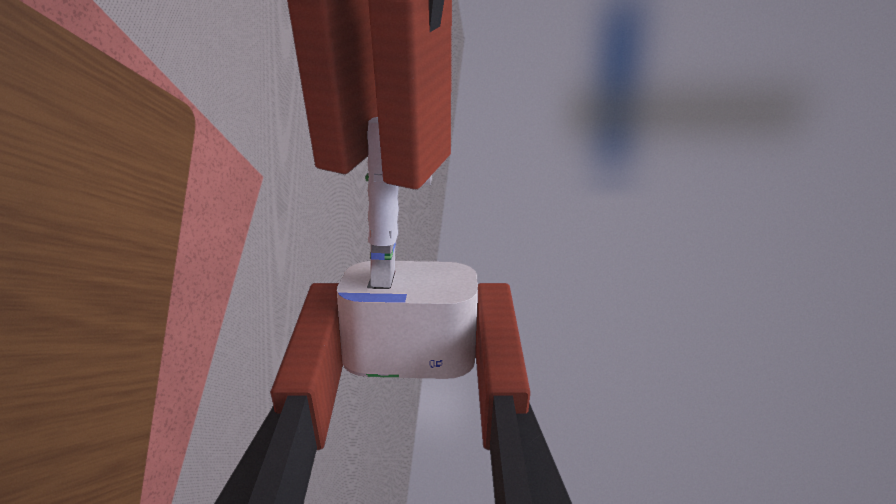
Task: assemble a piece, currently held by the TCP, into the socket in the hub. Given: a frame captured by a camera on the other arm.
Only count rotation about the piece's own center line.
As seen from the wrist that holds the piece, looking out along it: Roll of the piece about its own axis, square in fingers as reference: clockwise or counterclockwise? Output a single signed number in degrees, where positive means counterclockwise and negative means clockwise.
+21
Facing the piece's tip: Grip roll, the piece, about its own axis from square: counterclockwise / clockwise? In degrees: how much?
clockwise, 21°
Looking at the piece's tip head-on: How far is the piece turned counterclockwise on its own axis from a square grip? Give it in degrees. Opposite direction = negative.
-21
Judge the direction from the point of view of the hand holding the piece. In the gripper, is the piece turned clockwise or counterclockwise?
counterclockwise
